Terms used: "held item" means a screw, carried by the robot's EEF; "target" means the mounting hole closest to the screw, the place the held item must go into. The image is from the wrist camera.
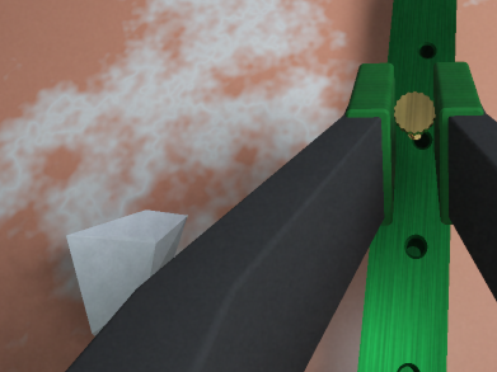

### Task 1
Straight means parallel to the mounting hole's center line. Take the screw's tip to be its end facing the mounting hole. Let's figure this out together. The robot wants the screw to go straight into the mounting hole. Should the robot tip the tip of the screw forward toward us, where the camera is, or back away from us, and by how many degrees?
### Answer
Forward toward us, 8 degrees.

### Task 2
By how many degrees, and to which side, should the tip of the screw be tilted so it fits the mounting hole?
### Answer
2° to the left

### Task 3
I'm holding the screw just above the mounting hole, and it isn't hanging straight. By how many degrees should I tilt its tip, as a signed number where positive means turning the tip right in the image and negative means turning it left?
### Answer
-2°

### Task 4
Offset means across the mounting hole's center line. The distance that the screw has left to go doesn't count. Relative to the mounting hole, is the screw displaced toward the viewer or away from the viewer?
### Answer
Toward the viewer

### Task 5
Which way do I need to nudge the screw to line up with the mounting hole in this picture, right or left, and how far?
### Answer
Right, 2.2 mm

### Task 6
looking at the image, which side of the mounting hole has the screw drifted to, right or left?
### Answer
left

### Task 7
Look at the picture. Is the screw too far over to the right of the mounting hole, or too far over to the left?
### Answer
left
